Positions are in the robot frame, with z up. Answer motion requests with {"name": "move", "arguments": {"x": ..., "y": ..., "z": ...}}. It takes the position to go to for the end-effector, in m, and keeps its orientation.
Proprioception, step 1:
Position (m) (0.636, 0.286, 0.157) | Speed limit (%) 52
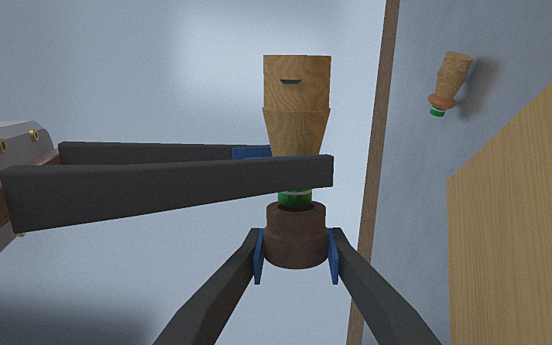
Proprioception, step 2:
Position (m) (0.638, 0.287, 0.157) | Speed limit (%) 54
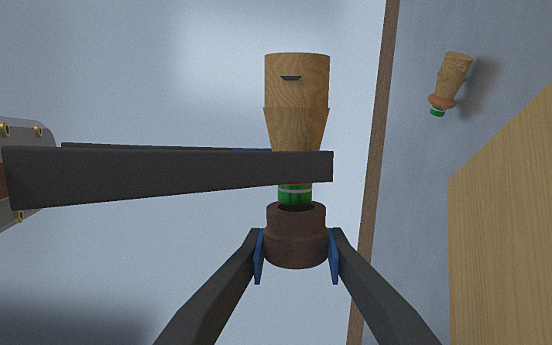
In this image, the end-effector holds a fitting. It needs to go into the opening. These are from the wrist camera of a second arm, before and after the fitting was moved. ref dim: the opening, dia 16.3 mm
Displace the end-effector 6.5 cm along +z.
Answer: {"name": "move", "arguments": {"x": 0.638, "y": 0.287, "z": 0.222}}
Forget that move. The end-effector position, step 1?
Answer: (0.636, 0.286, 0.157)
